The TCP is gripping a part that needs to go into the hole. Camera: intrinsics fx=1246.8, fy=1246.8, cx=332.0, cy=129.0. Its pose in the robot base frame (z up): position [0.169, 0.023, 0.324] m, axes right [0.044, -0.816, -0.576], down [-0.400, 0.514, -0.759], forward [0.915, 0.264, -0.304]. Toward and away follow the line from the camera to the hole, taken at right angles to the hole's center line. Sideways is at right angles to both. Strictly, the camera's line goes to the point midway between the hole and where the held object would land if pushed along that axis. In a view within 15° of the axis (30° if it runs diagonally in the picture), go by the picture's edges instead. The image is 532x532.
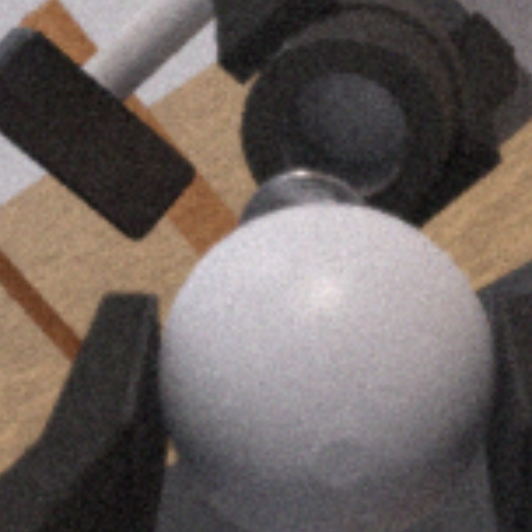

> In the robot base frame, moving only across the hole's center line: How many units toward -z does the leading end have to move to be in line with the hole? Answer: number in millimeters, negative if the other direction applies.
-5.4
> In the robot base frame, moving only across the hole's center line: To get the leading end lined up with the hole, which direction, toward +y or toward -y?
-y
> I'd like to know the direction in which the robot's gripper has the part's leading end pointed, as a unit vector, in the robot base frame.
[0.99, 0.17, -0.02]
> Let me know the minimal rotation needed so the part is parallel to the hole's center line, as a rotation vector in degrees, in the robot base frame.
[-2, 8, -9]
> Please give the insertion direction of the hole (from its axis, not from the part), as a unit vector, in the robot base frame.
[0.99, 0.00, -0.16]
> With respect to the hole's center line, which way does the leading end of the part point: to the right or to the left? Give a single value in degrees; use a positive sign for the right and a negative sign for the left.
-12.2
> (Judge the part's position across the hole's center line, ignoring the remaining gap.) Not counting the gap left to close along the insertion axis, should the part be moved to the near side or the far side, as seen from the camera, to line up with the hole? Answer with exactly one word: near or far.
near
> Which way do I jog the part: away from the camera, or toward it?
toward
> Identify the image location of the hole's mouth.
[341, 137]
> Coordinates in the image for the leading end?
[303, 230]
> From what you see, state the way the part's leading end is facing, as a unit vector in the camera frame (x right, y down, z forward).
[-0.08, -0.30, 0.95]
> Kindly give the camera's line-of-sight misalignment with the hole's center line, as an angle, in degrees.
17.8°
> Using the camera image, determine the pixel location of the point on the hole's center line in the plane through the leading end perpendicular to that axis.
[329, 164]
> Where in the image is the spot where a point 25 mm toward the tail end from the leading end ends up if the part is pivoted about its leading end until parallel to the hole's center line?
[266, 312]
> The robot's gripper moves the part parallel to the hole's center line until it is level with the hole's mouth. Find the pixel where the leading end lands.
[318, 199]
